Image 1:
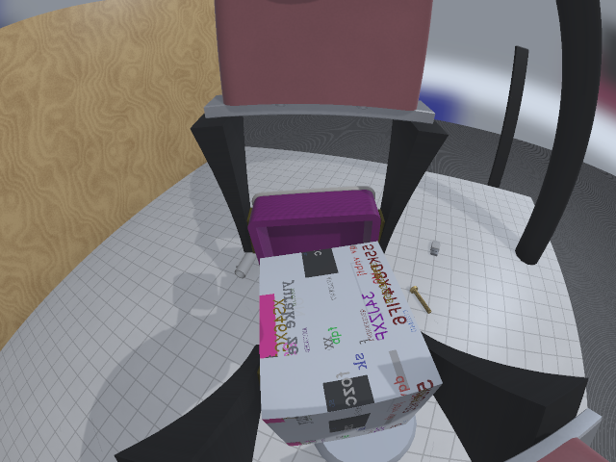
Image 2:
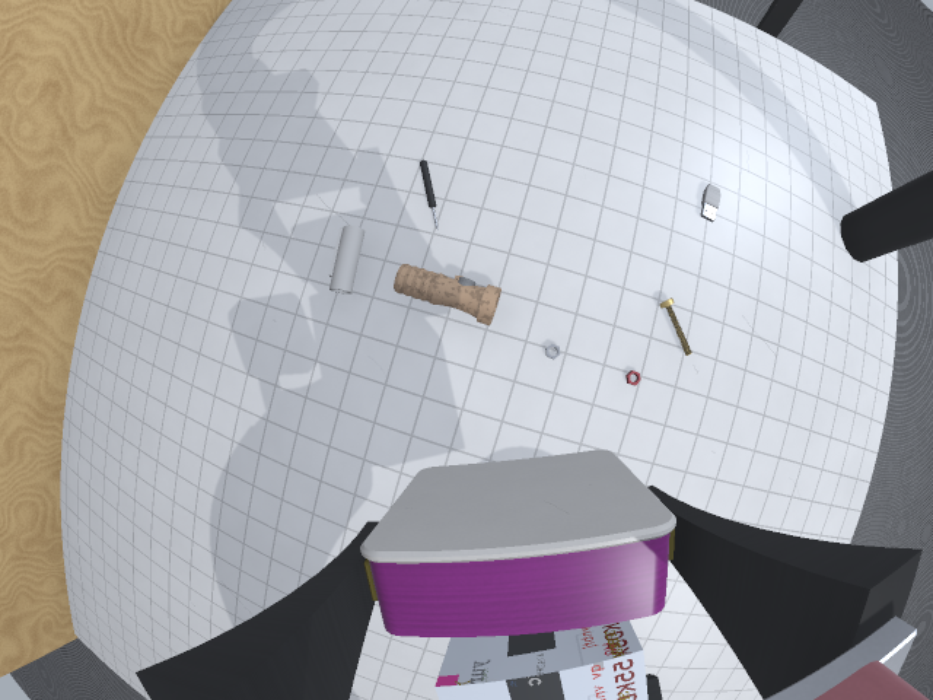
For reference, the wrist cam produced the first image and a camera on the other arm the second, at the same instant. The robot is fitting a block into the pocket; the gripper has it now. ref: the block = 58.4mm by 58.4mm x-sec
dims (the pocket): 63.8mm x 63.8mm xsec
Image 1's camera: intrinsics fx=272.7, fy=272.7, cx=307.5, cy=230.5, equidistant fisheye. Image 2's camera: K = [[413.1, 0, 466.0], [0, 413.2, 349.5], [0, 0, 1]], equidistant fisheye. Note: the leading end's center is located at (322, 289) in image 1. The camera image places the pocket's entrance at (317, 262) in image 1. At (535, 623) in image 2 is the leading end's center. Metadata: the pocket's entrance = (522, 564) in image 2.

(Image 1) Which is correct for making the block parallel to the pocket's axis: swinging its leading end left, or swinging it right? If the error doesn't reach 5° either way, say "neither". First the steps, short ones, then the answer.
Leading end at (322, 289)
50 mm back along its center line: (340, 371)
If it were straight, that would be at (325, 377)
The difference has a component of 14.2 px right
At about 2.23 px/mm, that's 14.2 / 2.23 = 6.4 mm
Its rear end leans asin(6.4 / 50) = 7° that way, so its leading end points left
=> right
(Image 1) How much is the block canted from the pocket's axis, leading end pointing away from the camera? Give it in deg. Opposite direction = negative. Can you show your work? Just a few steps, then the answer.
If it were straight, the block would be seen about 55° from end-on
It's seen about 49° from end-on
Its rear end leans 55 - 49 = 6° toward the camera, so its leading end points away from the camera
=> 6
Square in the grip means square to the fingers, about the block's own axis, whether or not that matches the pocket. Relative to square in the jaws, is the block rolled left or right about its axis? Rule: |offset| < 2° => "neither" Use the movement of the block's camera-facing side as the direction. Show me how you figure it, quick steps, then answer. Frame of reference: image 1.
Across its leading end, its midline runs from (270, 297) to (373, 281)
Square in the fingers, that would run from (270, 297) to (373, 281)
So it's rolled about 0°
=> neither
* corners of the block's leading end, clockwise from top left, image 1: (259, 258), (377, 241), (369, 311), (279, 325)
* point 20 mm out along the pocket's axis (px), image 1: (317, 289)
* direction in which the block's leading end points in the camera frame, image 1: [-0.12, -0.58, 0.80]
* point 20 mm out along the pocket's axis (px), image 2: (526, 612)
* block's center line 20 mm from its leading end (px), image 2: (545, 667)
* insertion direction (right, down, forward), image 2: [-0.11, -0.99, 0.01]
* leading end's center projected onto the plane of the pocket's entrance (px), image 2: (531, 568)
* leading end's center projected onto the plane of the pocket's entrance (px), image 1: (321, 258)
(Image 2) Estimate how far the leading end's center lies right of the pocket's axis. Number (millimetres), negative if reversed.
2.8
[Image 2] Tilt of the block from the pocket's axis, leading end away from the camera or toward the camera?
away
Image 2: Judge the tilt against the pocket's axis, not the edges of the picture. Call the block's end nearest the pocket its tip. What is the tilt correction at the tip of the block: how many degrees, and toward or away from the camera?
7° toward the camera
